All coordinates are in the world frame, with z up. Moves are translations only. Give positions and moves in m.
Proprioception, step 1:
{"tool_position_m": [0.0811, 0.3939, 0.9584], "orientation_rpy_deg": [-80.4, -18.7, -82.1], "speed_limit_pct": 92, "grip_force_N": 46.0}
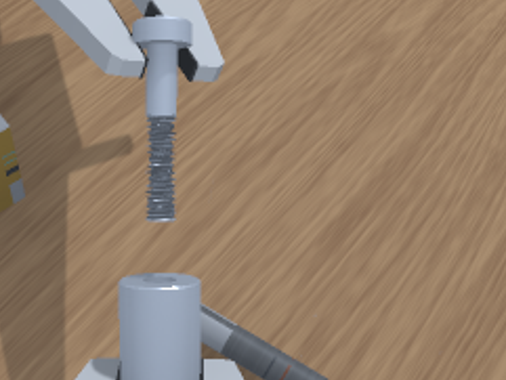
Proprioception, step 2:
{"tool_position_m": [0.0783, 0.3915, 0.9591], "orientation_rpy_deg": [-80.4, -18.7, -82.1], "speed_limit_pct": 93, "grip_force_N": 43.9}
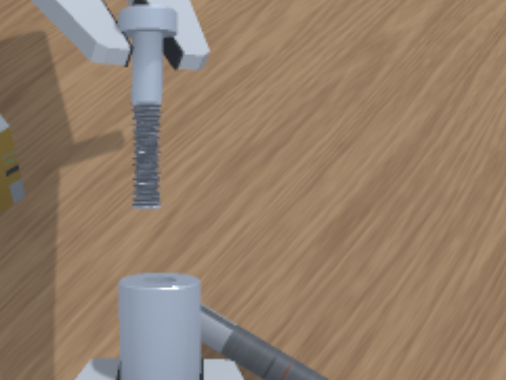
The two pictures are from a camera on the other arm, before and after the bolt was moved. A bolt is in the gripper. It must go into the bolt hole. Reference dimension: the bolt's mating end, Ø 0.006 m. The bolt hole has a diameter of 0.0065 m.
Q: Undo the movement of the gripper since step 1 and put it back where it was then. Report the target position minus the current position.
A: [0.0028, 0.0024, -0.0007]
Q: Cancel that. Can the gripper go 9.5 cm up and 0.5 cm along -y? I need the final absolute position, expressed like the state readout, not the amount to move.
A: [0.0783, 0.3865, 1.0541]
